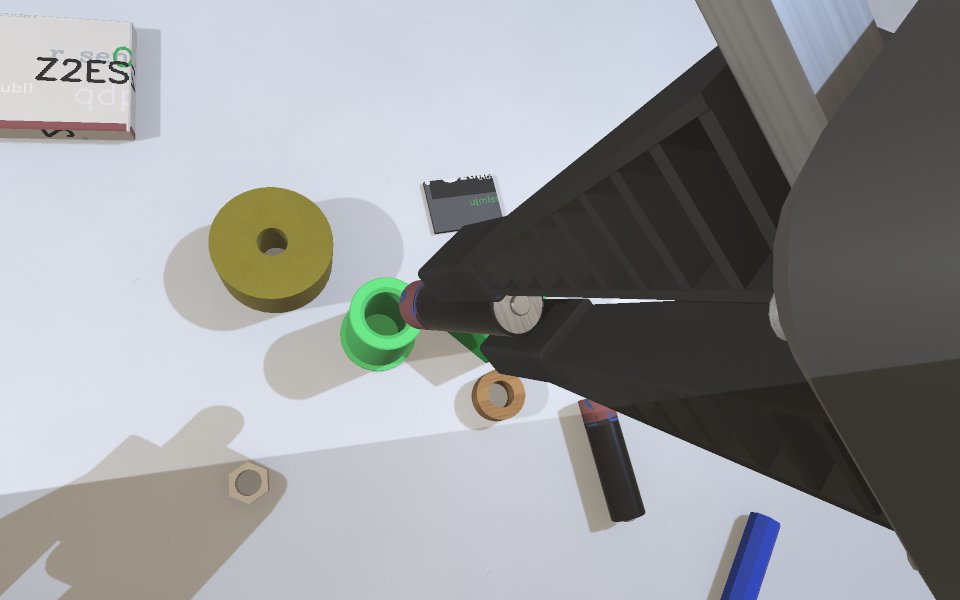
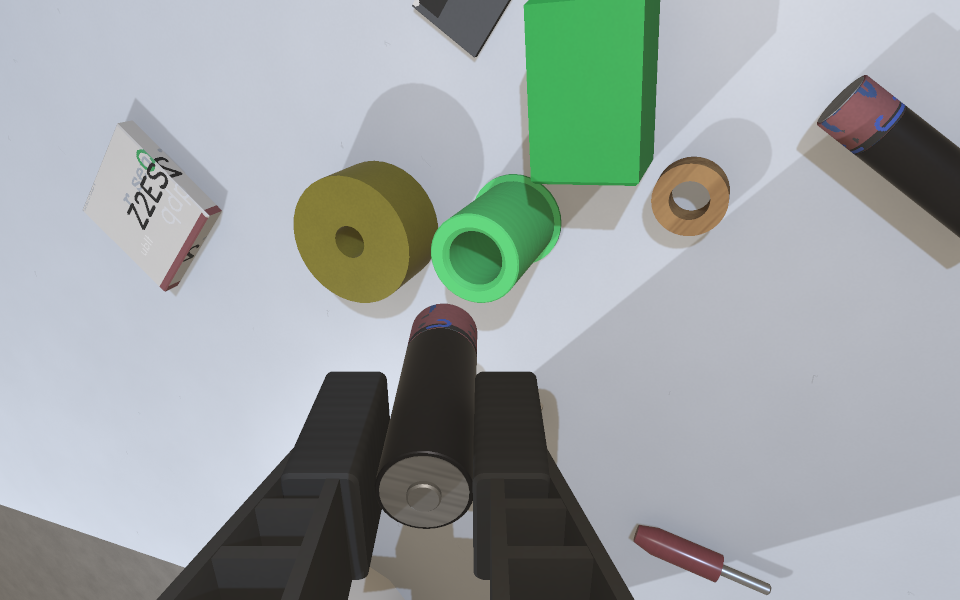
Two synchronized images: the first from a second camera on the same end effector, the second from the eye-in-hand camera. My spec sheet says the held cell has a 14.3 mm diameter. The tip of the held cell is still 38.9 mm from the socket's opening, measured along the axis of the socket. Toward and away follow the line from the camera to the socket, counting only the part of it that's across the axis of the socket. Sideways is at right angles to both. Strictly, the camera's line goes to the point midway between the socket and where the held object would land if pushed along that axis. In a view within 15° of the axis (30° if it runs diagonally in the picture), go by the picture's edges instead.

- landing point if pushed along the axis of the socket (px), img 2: x=504, y=267
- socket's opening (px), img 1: x=387, y=312
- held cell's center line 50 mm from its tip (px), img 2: x=424, y=493
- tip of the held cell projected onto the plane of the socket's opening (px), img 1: x=404, y=332
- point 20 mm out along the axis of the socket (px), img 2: x=442, y=288
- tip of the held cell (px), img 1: x=421, y=304
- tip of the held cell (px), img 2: x=444, y=332

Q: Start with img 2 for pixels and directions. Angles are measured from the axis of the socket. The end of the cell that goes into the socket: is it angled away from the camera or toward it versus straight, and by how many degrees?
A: Away from the camera, 15°
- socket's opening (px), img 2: x=473, y=260
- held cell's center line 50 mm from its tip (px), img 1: x=518, y=304

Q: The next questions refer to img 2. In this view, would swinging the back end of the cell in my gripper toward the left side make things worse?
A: No
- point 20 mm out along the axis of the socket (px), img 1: x=393, y=297

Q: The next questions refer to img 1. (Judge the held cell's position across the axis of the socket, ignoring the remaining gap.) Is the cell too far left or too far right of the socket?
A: right

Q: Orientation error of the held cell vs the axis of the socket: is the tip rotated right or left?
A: left

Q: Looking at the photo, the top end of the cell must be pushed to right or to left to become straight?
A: left
